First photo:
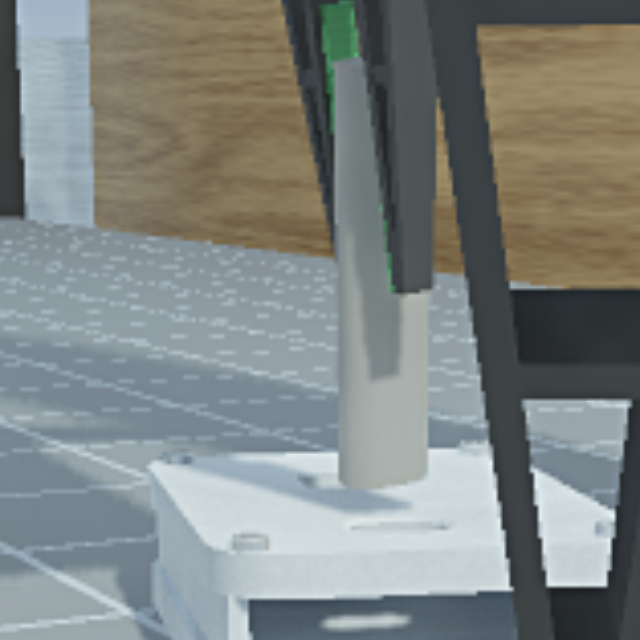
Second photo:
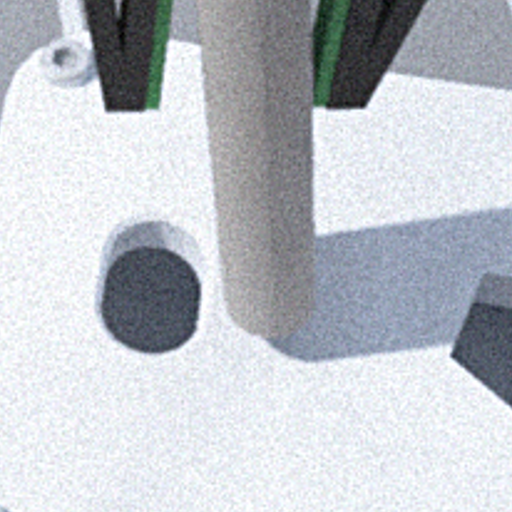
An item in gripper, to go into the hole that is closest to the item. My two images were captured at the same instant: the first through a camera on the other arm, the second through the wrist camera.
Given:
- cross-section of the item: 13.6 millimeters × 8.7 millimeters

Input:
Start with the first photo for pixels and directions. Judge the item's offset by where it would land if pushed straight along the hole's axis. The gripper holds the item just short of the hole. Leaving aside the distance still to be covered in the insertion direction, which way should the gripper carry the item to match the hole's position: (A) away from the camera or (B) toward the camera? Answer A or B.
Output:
B
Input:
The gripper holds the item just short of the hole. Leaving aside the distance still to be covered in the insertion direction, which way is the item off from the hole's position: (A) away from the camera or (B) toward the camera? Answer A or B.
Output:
A
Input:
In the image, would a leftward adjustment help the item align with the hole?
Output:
No
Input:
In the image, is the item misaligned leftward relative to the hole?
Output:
Yes
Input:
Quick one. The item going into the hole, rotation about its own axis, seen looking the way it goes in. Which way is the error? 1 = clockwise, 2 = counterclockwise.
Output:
2
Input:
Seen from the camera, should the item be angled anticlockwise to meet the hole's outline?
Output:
No
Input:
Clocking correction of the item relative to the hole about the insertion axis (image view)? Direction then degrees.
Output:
CW 11 deg
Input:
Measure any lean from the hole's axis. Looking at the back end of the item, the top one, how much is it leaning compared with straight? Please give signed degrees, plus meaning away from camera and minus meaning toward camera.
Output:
-10°
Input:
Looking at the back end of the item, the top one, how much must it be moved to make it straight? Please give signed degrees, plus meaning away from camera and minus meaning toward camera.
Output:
+10°
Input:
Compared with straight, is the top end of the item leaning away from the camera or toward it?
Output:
Toward
